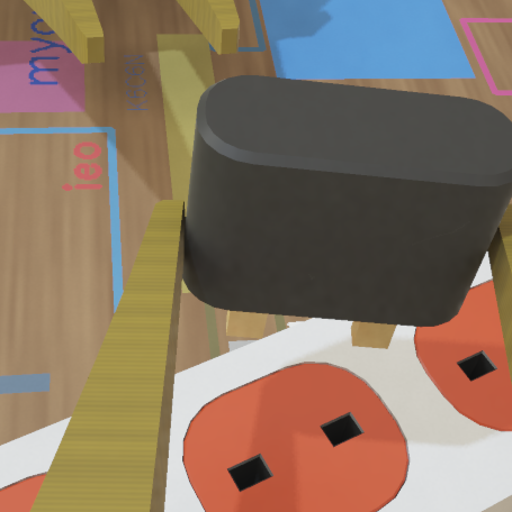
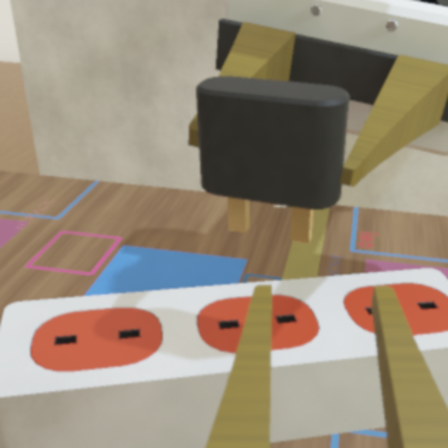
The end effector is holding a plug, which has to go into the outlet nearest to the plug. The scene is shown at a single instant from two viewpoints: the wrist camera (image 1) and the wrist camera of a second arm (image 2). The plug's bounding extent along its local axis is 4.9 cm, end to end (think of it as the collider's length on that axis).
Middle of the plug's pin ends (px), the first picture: (306, 334)
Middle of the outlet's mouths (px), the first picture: (297, 450)
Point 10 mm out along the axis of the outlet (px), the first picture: (304, 426)
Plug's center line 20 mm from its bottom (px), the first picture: (327, 260)
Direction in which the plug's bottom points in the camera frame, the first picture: [-0.12, 0.69, 0.72]
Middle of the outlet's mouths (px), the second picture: (257, 321)
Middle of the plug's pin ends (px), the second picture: (269, 234)
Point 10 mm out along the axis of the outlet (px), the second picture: (258, 299)
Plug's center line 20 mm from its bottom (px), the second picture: (270, 179)
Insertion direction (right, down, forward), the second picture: [-0.04, 0.84, 0.54]
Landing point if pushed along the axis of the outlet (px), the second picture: (265, 326)
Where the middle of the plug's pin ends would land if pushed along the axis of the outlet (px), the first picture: (279, 440)
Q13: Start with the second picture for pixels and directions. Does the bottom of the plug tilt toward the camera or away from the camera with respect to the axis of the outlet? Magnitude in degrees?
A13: 1.7 deg away
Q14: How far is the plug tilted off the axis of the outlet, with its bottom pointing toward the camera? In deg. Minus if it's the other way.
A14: -1.7
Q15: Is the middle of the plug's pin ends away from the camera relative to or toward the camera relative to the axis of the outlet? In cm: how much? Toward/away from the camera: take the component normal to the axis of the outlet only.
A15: 0.30 cm toward
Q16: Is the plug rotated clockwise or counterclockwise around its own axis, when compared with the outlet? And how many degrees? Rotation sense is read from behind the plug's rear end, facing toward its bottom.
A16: 30.0 deg clockwise
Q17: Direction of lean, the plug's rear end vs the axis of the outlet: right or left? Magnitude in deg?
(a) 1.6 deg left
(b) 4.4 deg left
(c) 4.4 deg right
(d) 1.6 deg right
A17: a
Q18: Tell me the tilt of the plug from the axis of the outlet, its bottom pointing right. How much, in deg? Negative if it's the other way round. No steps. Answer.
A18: +1.6
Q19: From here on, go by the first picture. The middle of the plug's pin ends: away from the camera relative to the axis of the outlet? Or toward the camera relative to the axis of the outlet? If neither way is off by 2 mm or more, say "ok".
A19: ok
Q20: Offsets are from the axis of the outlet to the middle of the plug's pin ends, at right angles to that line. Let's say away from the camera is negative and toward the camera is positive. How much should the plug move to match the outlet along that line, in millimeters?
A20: +1.1 mm
